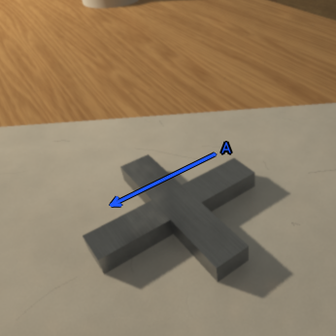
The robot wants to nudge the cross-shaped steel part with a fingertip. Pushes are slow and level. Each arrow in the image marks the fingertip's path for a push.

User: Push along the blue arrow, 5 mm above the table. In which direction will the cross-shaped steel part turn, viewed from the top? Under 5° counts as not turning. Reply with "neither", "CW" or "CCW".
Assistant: CCW
